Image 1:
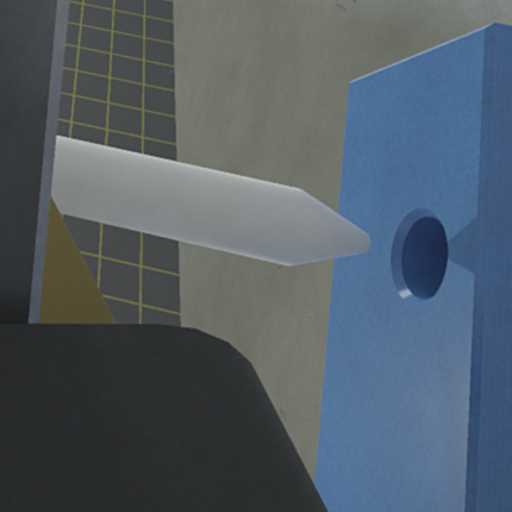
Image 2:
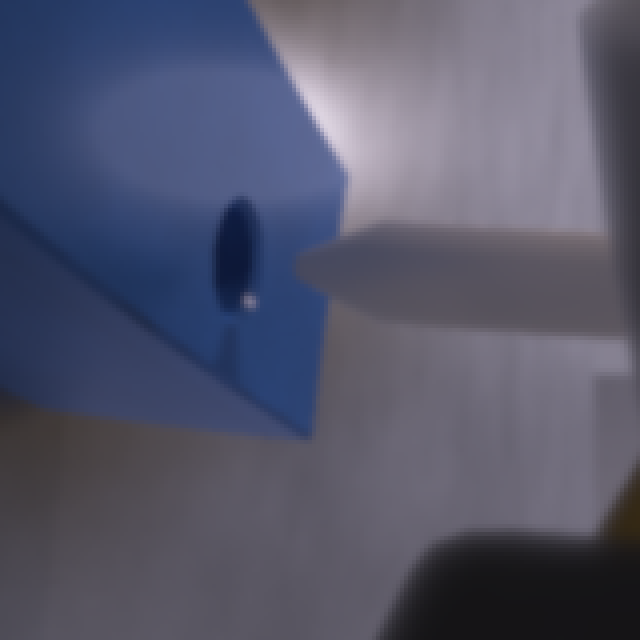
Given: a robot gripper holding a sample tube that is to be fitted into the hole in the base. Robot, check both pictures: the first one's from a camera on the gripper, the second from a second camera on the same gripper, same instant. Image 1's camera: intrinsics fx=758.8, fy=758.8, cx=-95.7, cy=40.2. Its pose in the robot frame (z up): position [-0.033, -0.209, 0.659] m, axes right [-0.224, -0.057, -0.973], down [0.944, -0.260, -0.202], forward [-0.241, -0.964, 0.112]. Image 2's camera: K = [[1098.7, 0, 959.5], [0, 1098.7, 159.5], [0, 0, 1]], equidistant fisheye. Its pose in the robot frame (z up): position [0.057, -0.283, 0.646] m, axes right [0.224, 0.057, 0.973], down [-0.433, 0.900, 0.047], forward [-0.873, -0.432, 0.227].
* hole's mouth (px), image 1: [417, 255]
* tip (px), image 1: [365, 243]
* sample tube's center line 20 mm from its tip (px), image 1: [215, 209]
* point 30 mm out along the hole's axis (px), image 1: [192, 205]
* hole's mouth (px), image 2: [239, 260]
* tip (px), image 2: [298, 266]
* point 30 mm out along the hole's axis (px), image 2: [515, 278]
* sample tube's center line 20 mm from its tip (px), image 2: [484, 278]
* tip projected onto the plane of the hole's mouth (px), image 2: [239, 261]
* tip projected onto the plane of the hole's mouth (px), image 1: [418, 254]
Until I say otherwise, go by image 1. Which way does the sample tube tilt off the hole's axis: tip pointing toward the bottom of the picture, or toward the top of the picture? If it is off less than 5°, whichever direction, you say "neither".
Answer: neither
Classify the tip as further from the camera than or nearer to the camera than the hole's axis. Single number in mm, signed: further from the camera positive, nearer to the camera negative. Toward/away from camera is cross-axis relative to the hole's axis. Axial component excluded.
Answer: -0.1
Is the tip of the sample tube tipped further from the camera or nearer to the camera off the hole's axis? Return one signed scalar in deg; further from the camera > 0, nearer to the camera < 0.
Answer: 0
